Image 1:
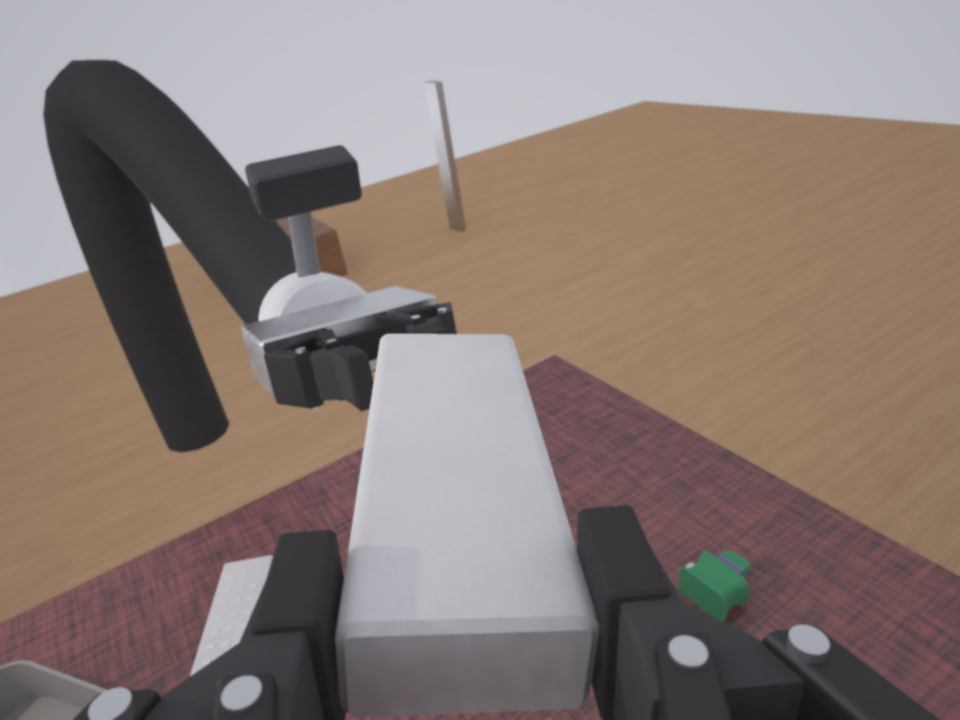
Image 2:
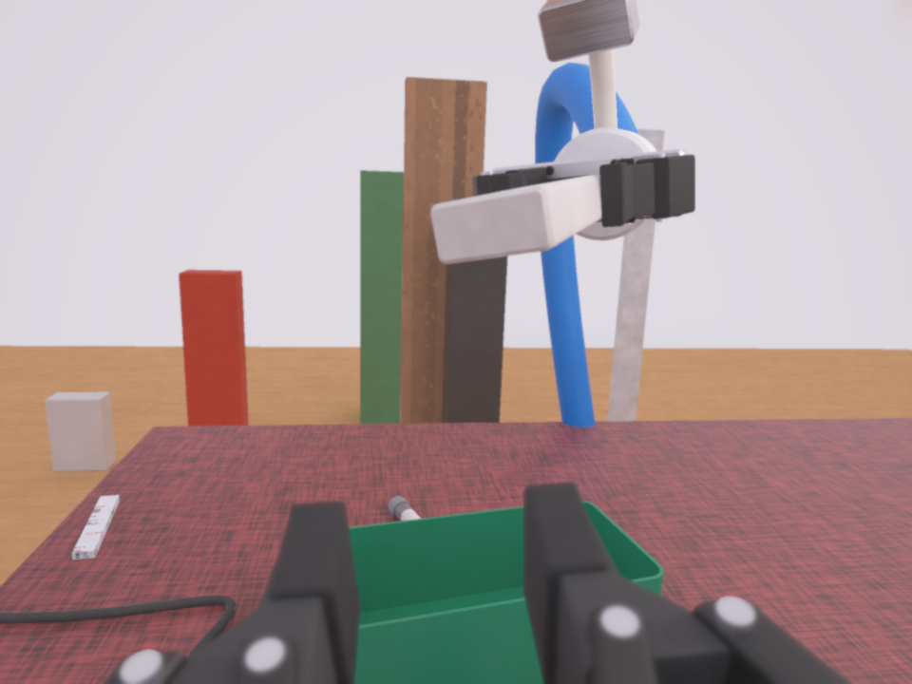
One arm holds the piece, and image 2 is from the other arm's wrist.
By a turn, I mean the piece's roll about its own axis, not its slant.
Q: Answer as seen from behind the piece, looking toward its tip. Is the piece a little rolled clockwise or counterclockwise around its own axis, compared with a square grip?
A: Clockwise
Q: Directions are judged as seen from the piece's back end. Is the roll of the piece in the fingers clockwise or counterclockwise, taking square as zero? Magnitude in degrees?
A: Clockwise, 5°
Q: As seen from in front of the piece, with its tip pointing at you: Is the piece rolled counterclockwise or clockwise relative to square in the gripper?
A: Counterclockwise
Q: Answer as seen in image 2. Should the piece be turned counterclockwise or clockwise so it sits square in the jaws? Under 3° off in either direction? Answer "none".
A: Clockwise
